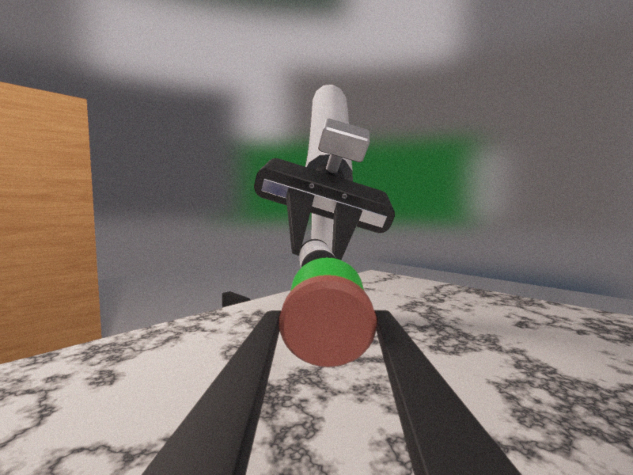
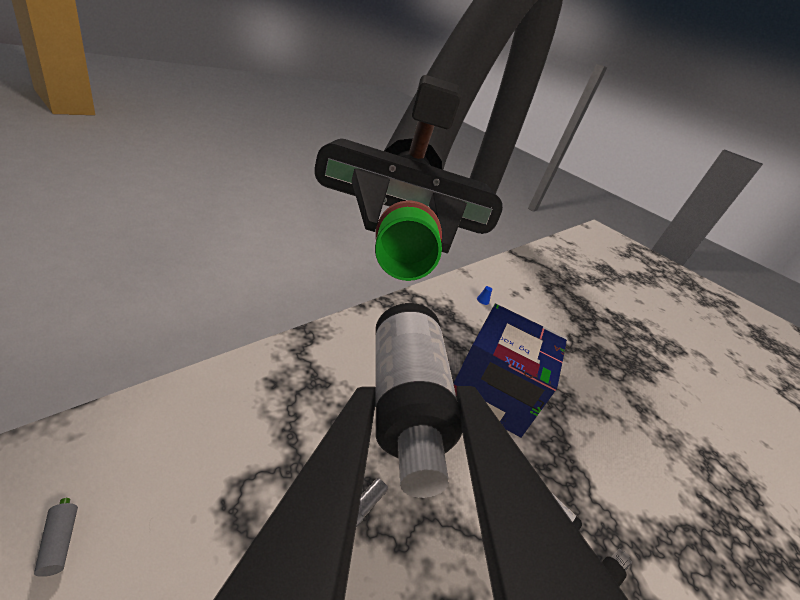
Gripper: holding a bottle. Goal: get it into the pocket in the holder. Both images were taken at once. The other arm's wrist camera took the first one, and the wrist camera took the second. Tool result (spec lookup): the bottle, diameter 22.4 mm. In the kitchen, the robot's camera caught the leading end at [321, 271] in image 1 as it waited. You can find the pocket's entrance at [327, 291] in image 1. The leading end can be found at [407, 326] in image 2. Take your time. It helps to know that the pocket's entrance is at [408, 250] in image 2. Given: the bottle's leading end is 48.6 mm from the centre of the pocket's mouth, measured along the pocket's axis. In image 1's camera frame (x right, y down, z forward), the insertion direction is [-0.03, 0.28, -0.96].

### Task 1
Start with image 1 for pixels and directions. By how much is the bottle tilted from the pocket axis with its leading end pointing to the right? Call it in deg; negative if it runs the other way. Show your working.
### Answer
Leading end at [321, 271]
50 mm back along its center line: [314, 252]
If it were straight, that would be at [321, 245]
The difference has a component of 7.7 px to the left
At about 1.38 px/mm, that's 7.7 / 1.38 = 5.6 mm
Its back end leans asin(5.6 / 50) = 6° that way, so its leading end points to the right
=> 6
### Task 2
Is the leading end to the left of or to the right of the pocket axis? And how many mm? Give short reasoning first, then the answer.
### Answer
Leading end at [321, 271], pocket at [327, 291]
Gap along the axis ≈ 48.6 mm
Pushed straight in, it lands at [319, 314]
Its miss has a component of 7.4 px to the left
Scale that way ≈ 2.38 px/mm
Offset = 7.4 / 2.38 = 3.1 mm
=> 3.1 mm left
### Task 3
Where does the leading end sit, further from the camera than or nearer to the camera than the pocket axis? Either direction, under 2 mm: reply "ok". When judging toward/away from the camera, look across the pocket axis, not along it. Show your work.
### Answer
Image 1: leading end at [321, 271], pocket at [327, 291]
Image 2: leading end at [407, 326], pocket at [408, 250]
Let g be the gap along the axis, d the offset away from image 1's camera, and s the offset to the right in image 1
s ≈ -3.1 mm
In image 1 it looks 11.3 mm out along the axis: 0.43 g - 0.9 d - 0.02 s = 11.3
In image 2 it looks 26.3 mm out along the axis: 0.32 g + 0.92 d - 0.23 s = 26.3
Solving: g = 48.8 mm, d = 10.8 mm
=> Further
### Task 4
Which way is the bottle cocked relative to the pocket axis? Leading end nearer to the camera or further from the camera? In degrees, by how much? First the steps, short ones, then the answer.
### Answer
Leading end at [321, 271]
50 mm back along its center line: [314, 252]
If it were straight, that would be at [321, 245]
The difference has a component of 7.6 px further from the camera
At about 1.31 px/mm, that's 7.6 / 1.31 = 5.8 mm
Its back end leans asin(5.8 / 50) = 7° that way, so its leading end points nearer to the camera
=> 7° nearer
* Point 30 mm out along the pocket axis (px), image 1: [326, 265]
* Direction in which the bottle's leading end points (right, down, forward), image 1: [0.09, 0.16, -0.98]
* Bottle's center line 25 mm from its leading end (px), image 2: [413, 377]
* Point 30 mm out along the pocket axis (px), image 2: [407, 275]
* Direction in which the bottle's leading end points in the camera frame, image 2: [-0.05, -0.56, 0.83]
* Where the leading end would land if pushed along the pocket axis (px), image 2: [408, 273]
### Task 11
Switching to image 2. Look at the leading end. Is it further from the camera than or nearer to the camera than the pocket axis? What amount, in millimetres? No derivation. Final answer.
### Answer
11.3 mm further
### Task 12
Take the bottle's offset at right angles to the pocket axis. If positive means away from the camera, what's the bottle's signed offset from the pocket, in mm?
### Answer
+11.3 mm
